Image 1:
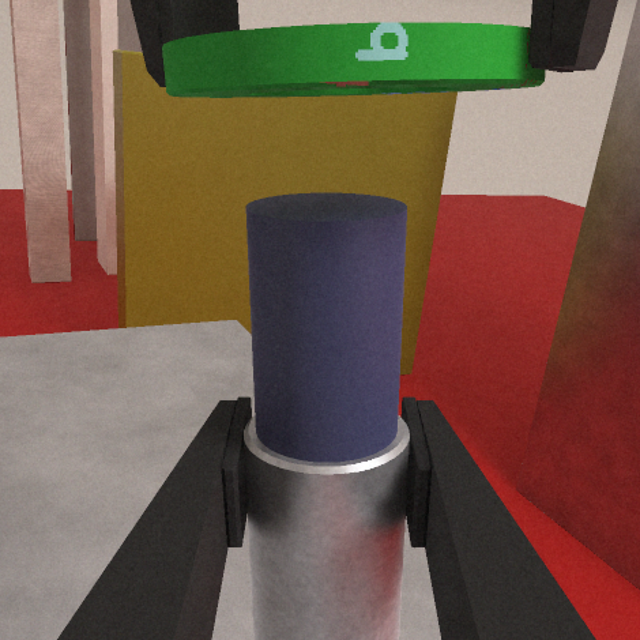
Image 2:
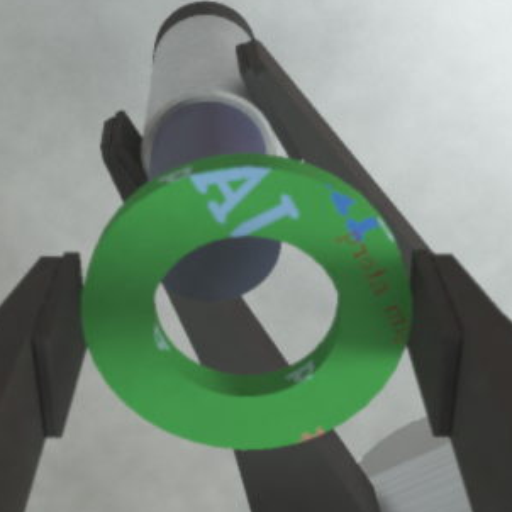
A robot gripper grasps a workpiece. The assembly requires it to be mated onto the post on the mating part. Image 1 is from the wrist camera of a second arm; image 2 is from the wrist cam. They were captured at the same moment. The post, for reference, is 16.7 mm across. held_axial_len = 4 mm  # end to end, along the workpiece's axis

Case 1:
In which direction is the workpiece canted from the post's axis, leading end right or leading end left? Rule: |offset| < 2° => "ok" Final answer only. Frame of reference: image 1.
ok
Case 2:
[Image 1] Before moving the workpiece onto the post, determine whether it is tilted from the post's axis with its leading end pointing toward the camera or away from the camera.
Toward
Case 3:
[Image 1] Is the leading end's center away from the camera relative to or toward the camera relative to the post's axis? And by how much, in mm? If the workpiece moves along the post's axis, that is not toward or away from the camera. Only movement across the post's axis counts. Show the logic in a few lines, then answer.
Image 1: leading end at (353, 91), post at (326, 205)
Image 2: leading end at (246, 300), post at (211, 242)
Let g be the gap along the axis, d the offset away from image 1's camera, and s the offset to the right in image 1
s ≈ 2.6 mm
In image 1 it looks 10.4 mm out along the axis: 0.99 g + 0.17 d = 10.4
In image 2 it looks 6.4 mm out along the axis: 0.49 g - 0.78 d - 0.4 s = 6.4
Solving: g = 11.0 mm, d = -2.7 mm
Answer: Toward, 2.7 mm
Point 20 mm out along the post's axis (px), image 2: (215, 341)
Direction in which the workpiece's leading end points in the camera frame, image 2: [0.01, -0.44, 0.90]
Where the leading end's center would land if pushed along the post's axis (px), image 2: (241, 250)
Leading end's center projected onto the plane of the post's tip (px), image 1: (352, 210)
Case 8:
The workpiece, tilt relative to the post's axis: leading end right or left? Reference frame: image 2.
Right
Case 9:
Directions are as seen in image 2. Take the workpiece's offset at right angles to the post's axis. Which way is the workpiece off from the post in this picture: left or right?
right
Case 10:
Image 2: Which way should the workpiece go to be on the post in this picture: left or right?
left
